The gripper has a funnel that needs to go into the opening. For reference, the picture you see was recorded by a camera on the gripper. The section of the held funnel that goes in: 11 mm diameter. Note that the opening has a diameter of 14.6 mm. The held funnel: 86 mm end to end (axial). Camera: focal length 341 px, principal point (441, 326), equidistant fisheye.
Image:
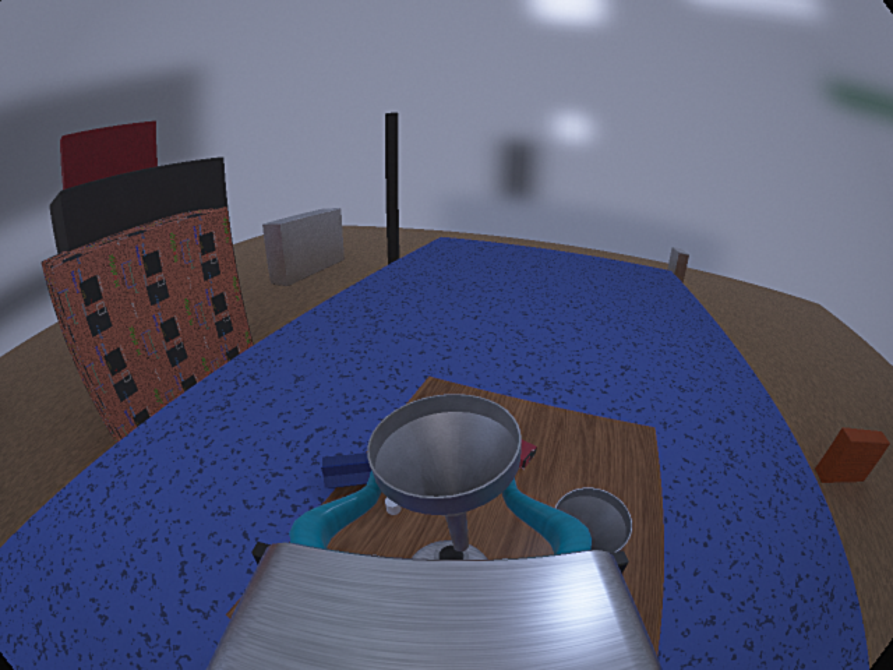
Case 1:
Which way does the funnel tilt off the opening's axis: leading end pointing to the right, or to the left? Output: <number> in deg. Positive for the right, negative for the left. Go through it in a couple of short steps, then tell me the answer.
Leading end at (461, 545)
50 mm back along its center line: (452, 493)
If it were straight, that would be at (467, 497)
The difference has a component of 15.4 px to the left
At about 2.18 px/mm, that's 15.4 / 2.18 = 7.1 mm
Its top leans asin(7.1 / 50) = 8° that way, so its leading end points to the right
=> 8
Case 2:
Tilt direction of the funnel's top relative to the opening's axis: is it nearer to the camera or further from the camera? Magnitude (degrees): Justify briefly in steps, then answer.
Leading end at (461, 545)
50 mm back along its center line: (452, 493)
If it were straight, that would be at (467, 497)
The difference has a component of 3.7 px further from the camera
At about 1.72 px/mm, that's 3.7 / 1.72 = 2.2 mm
Its top leans asin(2.2 / 50) = 3° that way, so its leading end points nearer to the camera
=> 3° further
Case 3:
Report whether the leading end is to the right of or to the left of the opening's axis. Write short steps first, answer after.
Leading end at (461, 545), opening at (451, 555)
Gap along the axis ≈ 10.4 mm
Pushed straight in, it lands at (460, 552)
Its miss has a component of 8.5 px to the right
Scale that way ≈ 1.72 px/mm
Offset = 8.5 / 1.72 = 4.9 mm
=> Right
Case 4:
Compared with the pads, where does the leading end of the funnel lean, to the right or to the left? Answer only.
Right
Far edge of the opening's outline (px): (452, 545)
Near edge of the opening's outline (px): (449, 566)
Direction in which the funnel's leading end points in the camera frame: [0.12, 0.91, 0.39]
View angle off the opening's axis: 25°
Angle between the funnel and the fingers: 81°
